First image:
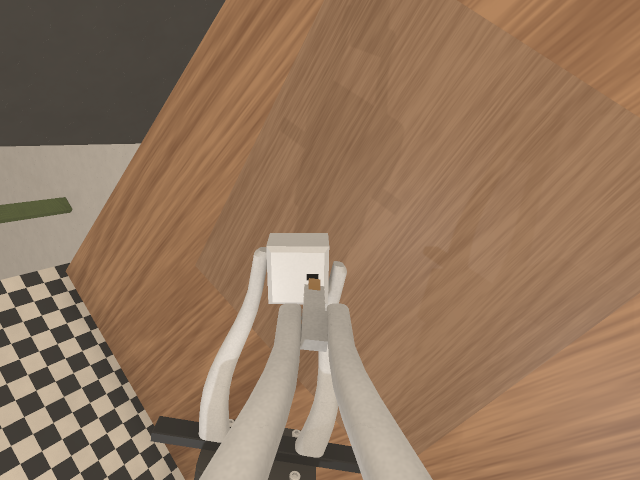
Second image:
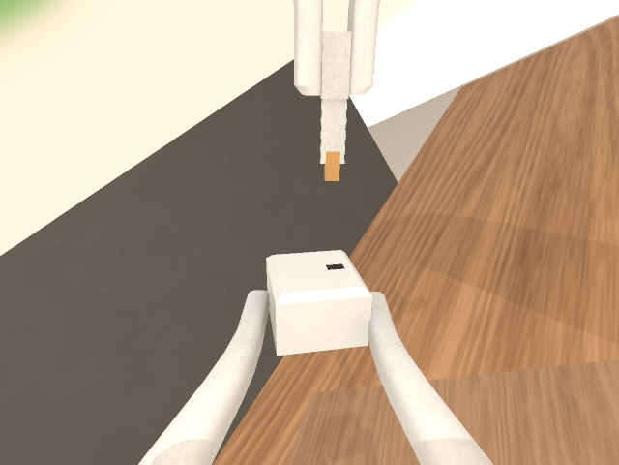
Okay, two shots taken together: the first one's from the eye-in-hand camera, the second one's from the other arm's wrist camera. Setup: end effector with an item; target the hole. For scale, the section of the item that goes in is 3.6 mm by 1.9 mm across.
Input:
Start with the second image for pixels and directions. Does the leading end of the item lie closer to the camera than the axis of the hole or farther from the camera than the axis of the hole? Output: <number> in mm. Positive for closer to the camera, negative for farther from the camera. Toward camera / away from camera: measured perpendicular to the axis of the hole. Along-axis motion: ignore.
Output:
-8

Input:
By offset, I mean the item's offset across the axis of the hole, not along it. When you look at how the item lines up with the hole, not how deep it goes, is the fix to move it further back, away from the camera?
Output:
No

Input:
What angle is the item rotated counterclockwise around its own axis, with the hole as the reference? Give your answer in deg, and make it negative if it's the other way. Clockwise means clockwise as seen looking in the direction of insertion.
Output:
-7

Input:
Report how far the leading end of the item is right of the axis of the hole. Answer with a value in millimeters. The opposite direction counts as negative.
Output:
-2

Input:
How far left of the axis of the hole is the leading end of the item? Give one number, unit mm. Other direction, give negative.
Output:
2
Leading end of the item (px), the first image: (314, 281)
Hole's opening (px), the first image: (312, 277)
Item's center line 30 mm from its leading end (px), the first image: (313, 336)
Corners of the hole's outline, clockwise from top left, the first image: (307, 274), (318, 274), (318, 280), (307, 280)
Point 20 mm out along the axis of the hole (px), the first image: (312, 304)
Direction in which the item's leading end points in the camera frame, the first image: [0.00, -0.37, 0.93]
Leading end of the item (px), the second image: (331, 180)
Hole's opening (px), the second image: (335, 267)
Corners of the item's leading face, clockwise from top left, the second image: (324, 179), (338, 179), (339, 181), (325, 181)
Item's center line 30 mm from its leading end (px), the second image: (335, 50)
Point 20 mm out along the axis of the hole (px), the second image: (338, 191)
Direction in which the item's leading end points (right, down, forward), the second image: [0.00, 0.92, 0.40]
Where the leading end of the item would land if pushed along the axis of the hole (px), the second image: (329, 252)
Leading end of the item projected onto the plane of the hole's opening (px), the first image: (314, 255)
